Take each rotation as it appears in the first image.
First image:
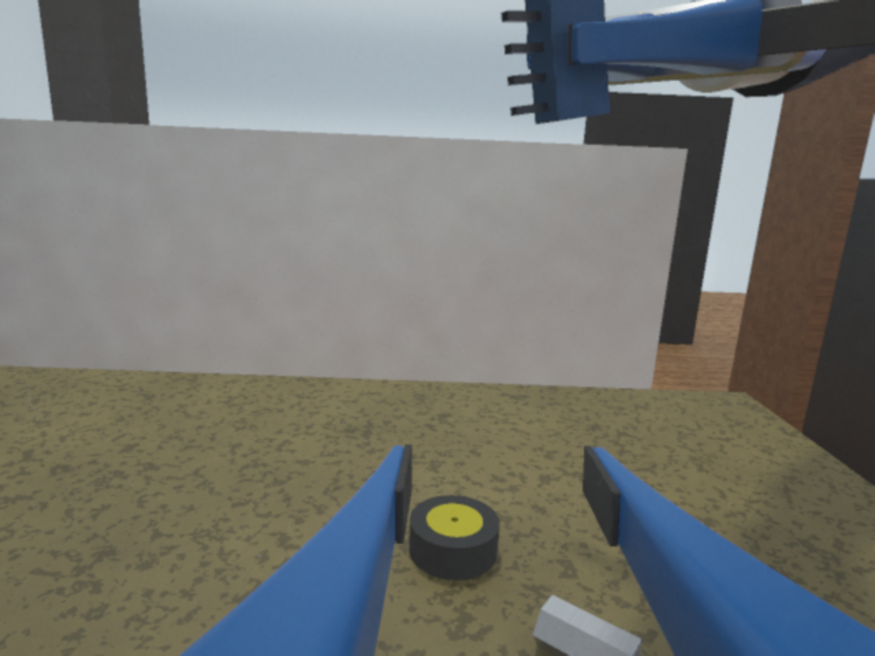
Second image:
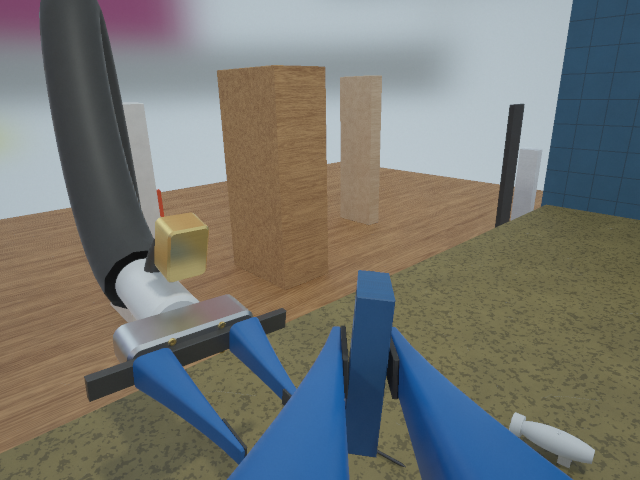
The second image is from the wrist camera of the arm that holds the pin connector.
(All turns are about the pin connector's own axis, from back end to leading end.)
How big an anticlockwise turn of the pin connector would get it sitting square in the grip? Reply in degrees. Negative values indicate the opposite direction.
-5

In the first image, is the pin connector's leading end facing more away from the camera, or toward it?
Toward

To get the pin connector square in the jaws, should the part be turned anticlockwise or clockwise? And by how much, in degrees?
Clockwise, 5°

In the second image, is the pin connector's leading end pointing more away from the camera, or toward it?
Away
